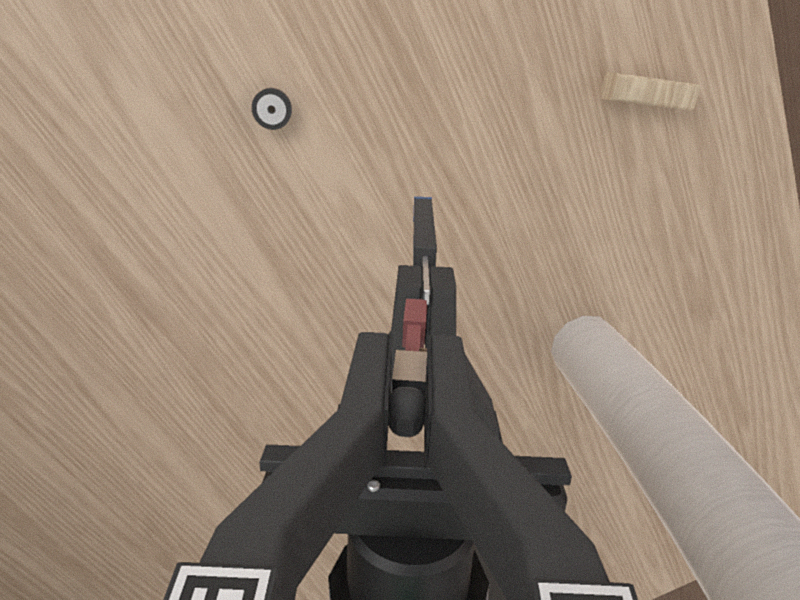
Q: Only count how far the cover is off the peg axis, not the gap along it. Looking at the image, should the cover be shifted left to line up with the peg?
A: No
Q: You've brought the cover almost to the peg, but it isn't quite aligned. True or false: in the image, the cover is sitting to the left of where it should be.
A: True
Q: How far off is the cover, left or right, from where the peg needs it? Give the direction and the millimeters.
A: 3.6 mm left
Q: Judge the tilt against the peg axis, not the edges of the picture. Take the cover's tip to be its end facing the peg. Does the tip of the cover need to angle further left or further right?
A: Further left
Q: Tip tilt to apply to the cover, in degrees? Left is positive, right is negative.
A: +3.4°
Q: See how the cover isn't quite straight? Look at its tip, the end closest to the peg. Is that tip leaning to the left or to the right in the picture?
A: Right
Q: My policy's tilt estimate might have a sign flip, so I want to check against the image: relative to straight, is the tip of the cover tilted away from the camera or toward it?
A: The tip is tilted toward the camera.
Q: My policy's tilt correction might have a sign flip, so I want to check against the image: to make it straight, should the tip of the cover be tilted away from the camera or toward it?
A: The tip should be tilted away from the camera.
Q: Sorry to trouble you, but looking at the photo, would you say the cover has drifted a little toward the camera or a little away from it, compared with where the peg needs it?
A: toward
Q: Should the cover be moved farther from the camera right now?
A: Yes
